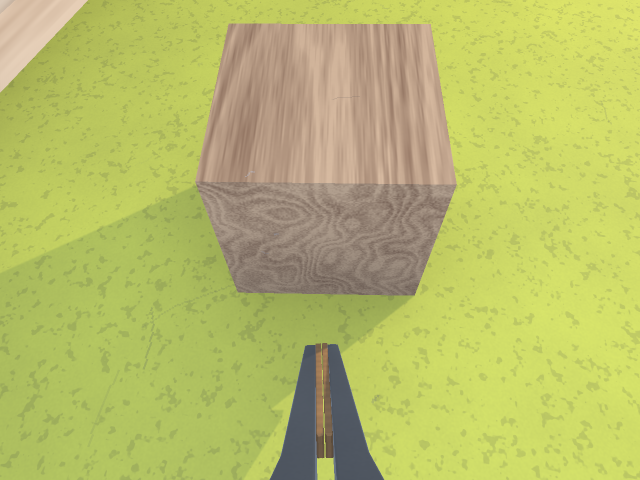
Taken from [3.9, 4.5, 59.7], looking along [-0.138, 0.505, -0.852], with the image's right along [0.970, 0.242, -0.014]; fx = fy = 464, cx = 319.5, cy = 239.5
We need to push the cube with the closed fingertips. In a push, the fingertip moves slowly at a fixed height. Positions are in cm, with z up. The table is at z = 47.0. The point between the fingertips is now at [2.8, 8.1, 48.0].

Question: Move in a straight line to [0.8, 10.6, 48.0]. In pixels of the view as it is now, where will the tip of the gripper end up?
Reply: [273, 253]

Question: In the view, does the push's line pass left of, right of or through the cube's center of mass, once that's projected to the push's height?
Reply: Left of it

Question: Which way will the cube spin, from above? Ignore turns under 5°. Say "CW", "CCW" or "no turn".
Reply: CW
